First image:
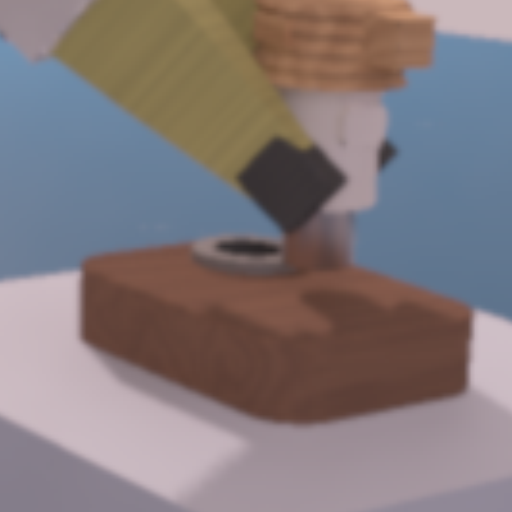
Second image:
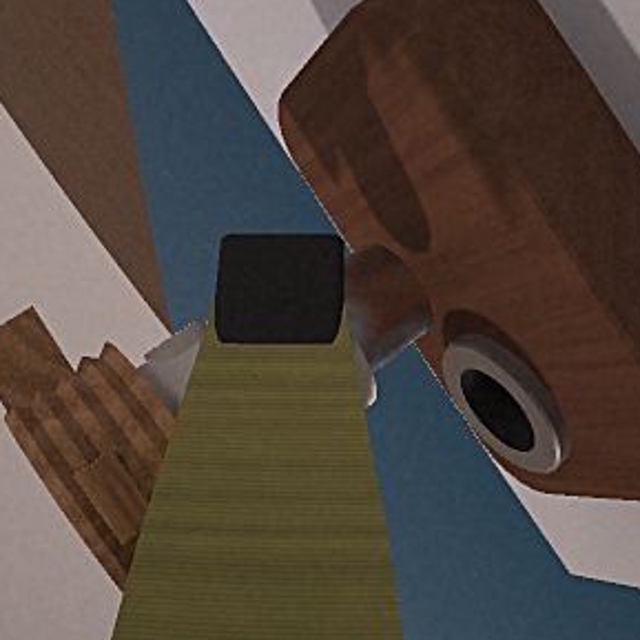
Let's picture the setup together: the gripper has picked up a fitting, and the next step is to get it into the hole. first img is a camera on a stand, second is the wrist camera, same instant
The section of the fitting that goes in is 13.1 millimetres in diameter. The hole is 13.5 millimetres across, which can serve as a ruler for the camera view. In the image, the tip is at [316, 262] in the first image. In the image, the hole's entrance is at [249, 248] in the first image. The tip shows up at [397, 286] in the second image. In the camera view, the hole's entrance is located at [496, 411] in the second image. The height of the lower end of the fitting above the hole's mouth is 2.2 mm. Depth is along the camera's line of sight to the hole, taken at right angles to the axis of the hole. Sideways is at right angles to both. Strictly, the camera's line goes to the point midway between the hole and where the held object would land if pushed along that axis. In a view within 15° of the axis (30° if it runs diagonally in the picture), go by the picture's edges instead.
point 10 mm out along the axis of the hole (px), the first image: [251, 195]
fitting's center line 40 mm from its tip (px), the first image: [331, 40]
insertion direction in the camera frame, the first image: [-0.07, 0.95, 0.30]
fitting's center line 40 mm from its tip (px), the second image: [126, 476]
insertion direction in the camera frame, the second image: [0.76, -0.48, 0.43]
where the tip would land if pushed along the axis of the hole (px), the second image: [410, 277]
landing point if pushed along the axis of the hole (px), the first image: [316, 274]

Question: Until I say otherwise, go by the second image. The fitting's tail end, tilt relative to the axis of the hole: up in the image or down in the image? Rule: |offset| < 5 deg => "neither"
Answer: neither

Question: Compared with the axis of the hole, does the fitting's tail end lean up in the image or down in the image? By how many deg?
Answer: 0 deg

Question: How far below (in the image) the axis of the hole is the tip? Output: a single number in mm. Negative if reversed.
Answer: -20

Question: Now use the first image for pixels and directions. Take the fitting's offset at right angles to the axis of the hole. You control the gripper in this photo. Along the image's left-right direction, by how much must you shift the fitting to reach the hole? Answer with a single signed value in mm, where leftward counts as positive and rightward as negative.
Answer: +12 mm
